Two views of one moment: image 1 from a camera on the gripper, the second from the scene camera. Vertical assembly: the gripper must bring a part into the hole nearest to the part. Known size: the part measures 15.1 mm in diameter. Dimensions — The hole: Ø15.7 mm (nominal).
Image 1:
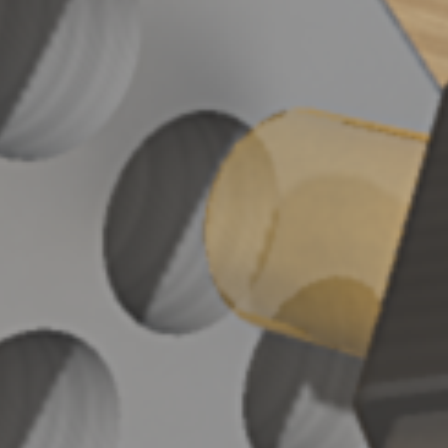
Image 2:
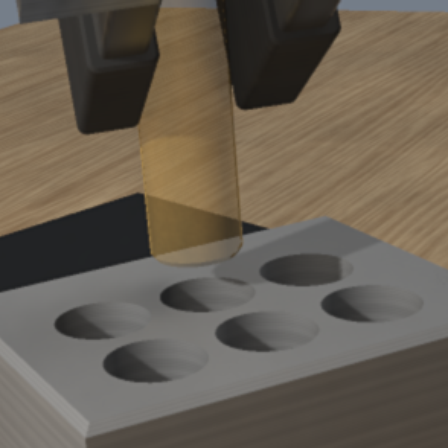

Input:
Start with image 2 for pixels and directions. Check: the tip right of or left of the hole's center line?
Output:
left
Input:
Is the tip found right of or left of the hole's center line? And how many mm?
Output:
left, 1.3 mm
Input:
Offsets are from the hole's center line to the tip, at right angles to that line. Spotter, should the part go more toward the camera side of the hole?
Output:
Yes
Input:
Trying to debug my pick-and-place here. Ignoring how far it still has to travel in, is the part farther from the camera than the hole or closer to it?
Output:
Farther
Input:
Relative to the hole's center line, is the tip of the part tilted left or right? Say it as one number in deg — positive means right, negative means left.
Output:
+1.7
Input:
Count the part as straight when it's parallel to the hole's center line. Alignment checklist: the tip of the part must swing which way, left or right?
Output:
left
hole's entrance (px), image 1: (194, 223)
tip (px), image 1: (281, 216)
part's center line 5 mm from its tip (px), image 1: (336, 230)
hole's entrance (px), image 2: (207, 294)
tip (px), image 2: (197, 252)
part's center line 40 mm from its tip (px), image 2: (175, 4)
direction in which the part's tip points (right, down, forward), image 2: [0.13, 0.91, 0.41]
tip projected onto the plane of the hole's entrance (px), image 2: (199, 290)
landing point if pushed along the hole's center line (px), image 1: (211, 196)
